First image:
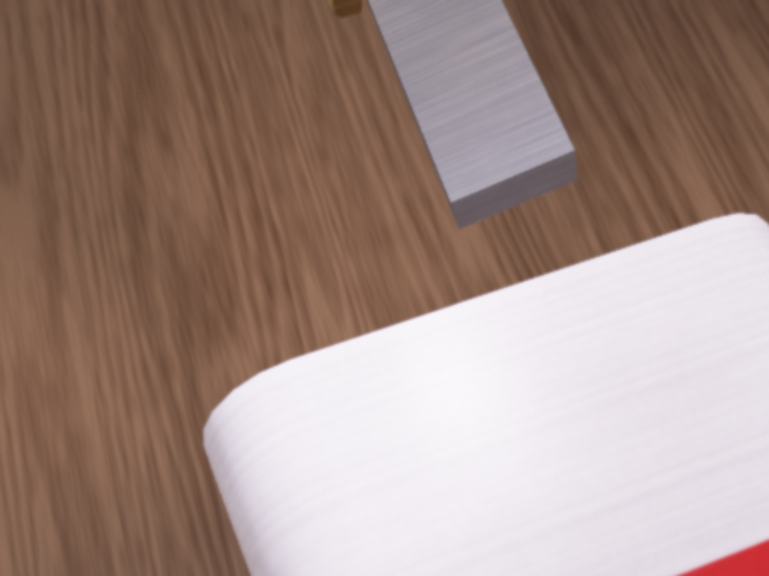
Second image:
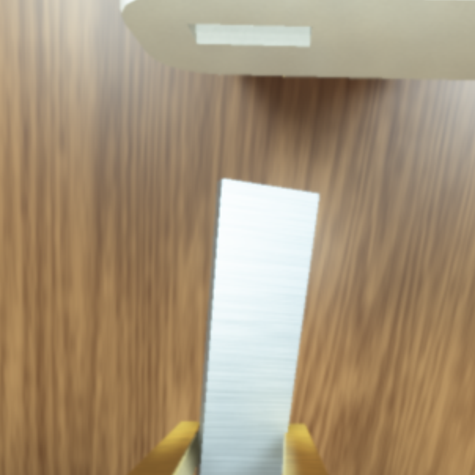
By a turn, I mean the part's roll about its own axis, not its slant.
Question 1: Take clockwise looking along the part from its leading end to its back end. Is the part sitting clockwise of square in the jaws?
no

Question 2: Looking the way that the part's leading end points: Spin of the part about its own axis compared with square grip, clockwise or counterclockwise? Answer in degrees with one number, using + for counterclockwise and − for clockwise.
-16

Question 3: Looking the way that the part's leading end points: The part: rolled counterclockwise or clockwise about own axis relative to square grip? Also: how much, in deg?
clockwise, 16°

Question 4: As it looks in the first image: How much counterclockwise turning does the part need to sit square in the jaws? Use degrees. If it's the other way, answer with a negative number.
-16
